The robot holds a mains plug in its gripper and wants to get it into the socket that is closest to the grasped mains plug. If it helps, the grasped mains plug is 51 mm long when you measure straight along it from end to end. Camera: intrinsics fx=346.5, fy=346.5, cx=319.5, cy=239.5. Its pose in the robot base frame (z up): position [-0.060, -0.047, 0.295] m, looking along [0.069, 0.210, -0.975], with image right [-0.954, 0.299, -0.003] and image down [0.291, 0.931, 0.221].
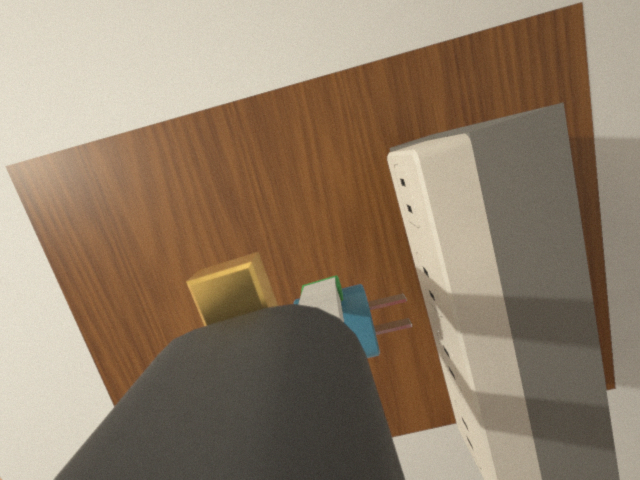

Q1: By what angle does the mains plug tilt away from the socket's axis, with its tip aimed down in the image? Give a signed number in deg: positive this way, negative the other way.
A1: 3.0

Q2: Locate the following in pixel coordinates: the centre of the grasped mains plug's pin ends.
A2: (407, 309)

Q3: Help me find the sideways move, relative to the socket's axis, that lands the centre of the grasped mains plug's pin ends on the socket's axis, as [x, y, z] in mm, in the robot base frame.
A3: [0.0, -4.4, -11.6]

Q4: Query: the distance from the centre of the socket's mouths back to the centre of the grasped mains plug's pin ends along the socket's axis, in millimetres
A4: 14.6 mm

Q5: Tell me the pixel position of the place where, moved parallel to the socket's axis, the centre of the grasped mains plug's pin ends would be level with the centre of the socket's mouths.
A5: (438, 301)

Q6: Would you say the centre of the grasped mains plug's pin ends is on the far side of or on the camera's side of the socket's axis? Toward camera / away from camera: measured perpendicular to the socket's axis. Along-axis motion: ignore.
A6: camera's side

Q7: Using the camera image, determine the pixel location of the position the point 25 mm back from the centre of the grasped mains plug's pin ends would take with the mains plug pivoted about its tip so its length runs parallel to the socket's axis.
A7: (355, 324)

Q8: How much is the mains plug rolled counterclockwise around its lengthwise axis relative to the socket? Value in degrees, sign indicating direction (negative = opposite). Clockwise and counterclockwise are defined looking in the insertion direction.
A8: 0.0

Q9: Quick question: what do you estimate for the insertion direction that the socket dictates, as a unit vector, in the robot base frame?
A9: [-1.00, 0.00, 0.00]

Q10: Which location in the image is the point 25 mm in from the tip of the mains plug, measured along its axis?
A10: (355, 322)

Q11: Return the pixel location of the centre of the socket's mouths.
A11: (428, 283)

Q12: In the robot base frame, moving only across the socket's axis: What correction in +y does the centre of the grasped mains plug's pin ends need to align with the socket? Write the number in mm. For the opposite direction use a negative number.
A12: -4.4

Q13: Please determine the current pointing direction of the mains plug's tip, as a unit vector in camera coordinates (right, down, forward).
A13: [0.97, -0.24, -0.06]

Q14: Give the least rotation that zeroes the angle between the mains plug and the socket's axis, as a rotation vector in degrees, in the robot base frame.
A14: [0, 0, 3]

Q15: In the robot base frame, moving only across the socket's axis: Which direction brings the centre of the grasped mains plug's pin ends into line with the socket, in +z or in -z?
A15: -z

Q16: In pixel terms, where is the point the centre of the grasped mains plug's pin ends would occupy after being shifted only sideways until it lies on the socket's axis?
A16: (399, 292)
